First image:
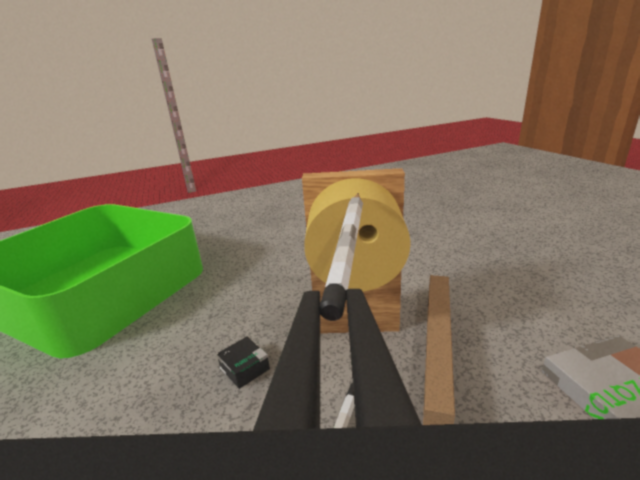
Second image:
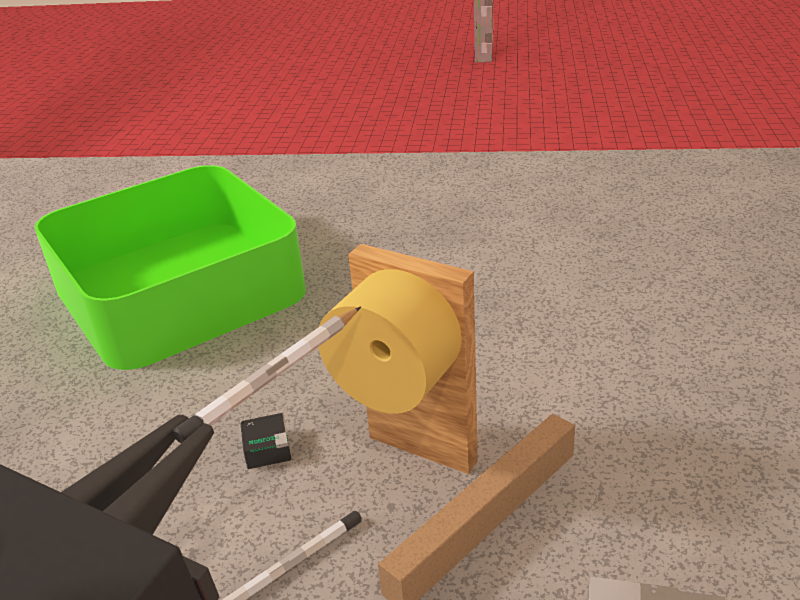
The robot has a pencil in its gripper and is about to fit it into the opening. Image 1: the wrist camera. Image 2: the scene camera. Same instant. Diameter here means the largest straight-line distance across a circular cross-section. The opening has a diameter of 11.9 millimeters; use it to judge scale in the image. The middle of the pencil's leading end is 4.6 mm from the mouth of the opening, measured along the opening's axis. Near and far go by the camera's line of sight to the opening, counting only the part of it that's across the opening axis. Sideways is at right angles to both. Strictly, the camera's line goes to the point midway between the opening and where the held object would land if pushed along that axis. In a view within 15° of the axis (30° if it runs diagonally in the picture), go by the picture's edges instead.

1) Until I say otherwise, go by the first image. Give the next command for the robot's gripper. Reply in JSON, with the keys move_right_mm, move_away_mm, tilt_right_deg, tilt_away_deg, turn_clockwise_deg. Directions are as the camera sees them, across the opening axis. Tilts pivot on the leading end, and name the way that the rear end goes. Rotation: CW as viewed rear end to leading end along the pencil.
{"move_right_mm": 1.9, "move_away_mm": 29.7, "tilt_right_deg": 7, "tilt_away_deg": 2, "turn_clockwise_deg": 0}
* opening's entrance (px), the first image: (368,233)
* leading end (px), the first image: (358,193)
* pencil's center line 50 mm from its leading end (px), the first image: (350,226)
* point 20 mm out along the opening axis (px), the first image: (370,248)
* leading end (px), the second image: (360,306)
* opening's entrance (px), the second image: (380,350)
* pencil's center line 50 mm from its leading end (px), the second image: (292,355)
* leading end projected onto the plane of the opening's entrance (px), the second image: (365,302)
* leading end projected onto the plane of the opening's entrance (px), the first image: (357,190)

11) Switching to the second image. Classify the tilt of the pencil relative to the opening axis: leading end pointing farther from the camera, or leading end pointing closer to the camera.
closer

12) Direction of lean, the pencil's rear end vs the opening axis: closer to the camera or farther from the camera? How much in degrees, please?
farther, 4°
